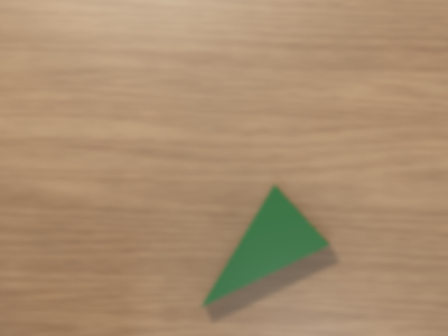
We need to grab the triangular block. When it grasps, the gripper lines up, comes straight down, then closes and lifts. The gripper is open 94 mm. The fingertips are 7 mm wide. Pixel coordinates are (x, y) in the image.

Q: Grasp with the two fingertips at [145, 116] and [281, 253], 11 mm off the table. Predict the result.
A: A finger hits the triangular block on the way in.
